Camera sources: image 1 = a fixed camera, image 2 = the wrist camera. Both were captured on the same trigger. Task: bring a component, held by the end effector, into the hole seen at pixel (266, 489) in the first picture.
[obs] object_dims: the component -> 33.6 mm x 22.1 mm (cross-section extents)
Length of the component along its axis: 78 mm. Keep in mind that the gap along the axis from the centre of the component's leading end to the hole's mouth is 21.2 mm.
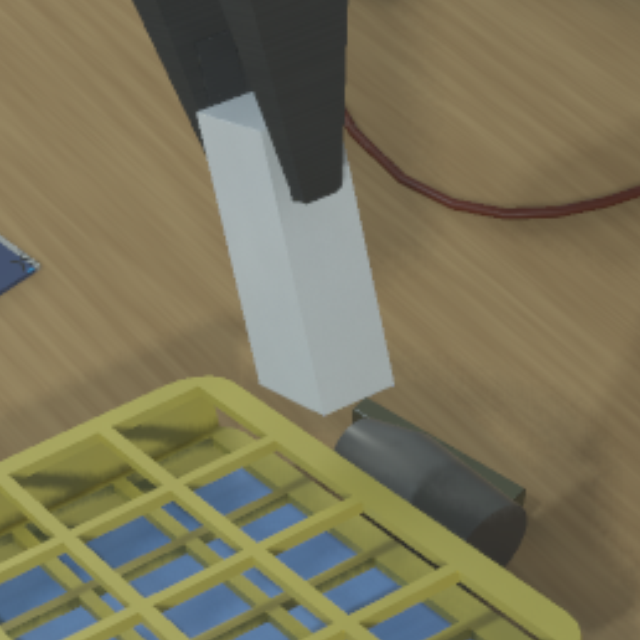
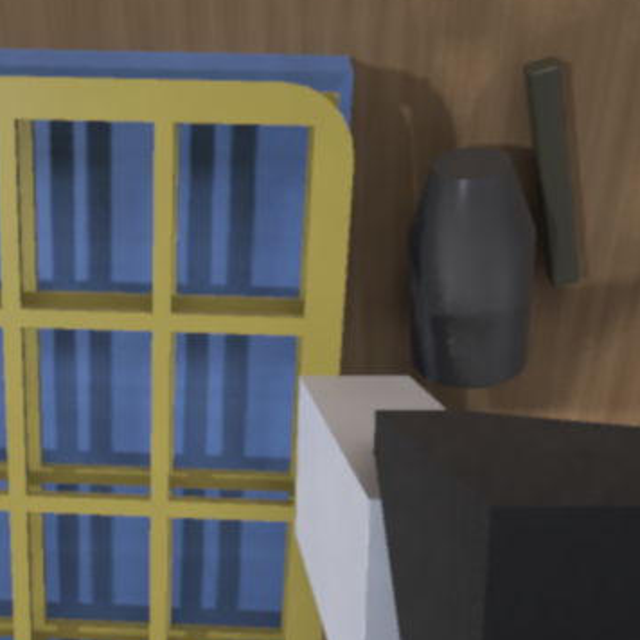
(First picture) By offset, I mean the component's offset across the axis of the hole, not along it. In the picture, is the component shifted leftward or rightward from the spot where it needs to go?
It's shifted rightward.

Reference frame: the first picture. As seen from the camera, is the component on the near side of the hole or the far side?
far

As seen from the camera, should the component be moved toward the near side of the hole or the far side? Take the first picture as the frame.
near

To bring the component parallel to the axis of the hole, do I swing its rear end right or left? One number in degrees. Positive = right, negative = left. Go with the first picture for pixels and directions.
0

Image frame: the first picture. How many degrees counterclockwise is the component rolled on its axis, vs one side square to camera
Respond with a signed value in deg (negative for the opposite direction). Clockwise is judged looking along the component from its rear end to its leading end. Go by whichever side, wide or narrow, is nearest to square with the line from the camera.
27

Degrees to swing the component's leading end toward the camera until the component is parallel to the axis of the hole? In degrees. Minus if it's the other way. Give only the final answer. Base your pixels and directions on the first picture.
-6

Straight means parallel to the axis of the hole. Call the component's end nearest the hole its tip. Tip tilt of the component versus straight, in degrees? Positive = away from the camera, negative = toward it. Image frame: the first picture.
-6°

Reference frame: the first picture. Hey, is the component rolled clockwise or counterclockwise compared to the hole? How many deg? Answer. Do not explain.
counterclockwise, 1°
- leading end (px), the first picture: [326, 385]
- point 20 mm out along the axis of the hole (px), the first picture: [251, 426]
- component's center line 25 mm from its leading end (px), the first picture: [307, 299]
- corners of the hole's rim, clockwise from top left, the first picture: [183, 484], [275, 440], [352, 495], [257, 542]
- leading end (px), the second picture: [351, 456]
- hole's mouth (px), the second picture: [233, 421]
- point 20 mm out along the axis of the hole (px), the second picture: [233, 453]
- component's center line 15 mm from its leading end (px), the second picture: [364, 477]
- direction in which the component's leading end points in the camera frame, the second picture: [0.00, -0.20, 0.98]
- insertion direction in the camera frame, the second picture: [0.05, -0.29, 0.95]
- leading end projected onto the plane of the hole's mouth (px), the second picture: [340, 421]
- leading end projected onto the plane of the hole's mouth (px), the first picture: [340, 452]

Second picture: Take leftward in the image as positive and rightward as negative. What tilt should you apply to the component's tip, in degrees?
-4°

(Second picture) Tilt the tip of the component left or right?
Right

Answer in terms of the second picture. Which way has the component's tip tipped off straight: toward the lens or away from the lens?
Away from the lens, by 5°.
